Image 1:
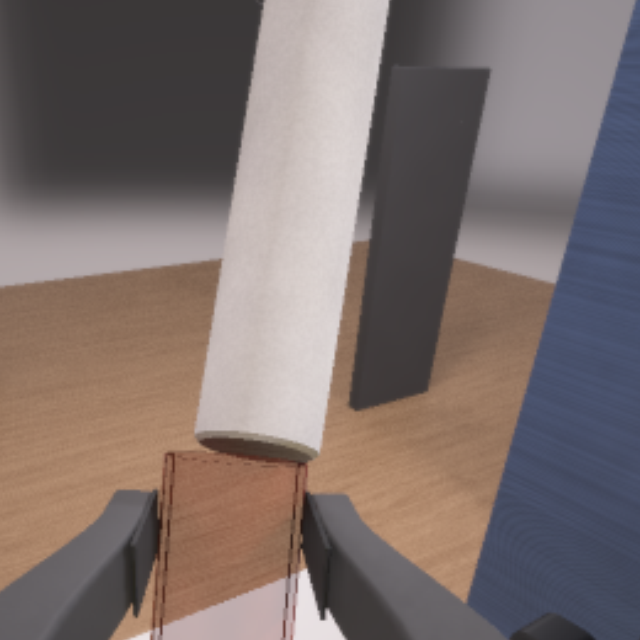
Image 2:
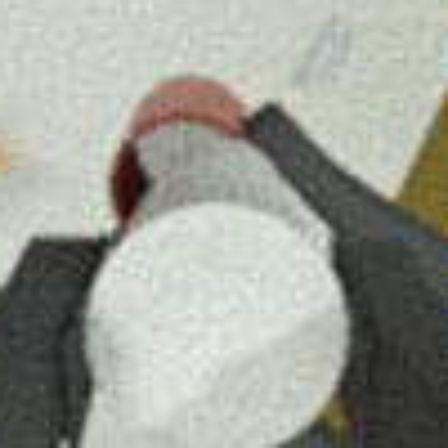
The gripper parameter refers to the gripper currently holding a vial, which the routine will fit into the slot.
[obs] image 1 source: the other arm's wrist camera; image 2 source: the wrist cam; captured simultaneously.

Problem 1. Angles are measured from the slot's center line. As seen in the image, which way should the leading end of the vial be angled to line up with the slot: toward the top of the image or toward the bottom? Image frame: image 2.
top

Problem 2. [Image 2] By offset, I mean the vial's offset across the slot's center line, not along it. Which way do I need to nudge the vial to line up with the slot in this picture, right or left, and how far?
Left, 7 mm

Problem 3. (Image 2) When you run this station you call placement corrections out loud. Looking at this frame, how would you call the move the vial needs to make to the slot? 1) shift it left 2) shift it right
1

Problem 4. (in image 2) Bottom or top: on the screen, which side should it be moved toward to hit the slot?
top

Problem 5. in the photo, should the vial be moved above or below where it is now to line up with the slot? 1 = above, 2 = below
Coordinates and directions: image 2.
1

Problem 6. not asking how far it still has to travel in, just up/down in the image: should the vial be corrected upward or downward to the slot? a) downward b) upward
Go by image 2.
b
